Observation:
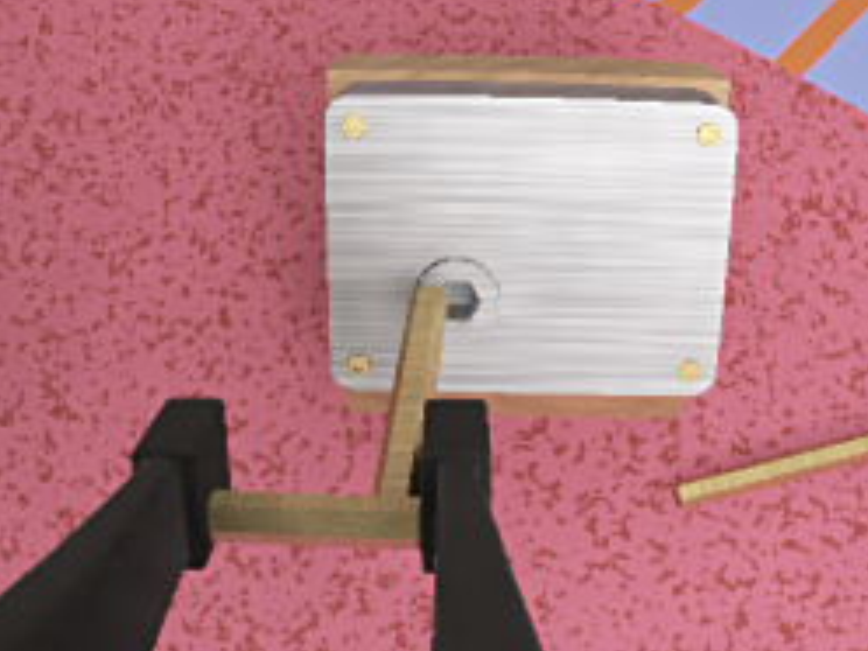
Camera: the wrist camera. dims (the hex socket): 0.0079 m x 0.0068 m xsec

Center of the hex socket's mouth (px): (456, 302)
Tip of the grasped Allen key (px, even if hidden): (429, 299)
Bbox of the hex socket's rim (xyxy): [436, 284, 476, 319]
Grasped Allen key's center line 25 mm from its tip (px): (418, 363)
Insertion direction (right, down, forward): [0.02, -0.37, 0.93]
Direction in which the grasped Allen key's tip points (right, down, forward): [0.05, -0.46, 0.89]
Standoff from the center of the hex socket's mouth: 3 mm
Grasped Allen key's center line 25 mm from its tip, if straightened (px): (422, 350)
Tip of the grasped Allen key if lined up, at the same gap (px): (456, 307)
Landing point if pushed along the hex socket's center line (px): (429, 293)
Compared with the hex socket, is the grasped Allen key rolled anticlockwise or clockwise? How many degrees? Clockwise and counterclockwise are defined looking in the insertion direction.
1 deg anticlockwise
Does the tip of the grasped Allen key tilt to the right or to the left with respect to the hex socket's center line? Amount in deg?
1 deg right
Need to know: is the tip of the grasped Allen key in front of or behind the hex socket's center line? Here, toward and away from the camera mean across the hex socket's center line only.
In front
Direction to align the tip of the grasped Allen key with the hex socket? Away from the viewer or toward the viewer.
Away
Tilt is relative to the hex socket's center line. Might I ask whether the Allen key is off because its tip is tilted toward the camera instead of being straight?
Yes
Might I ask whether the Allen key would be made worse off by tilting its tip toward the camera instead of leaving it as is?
Yes
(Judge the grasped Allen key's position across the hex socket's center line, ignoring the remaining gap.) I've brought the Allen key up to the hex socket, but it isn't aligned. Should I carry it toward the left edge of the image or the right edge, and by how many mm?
The right edge, 5 mm
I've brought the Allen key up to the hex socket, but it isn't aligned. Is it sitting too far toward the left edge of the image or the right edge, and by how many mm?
The left edge, 5 mm
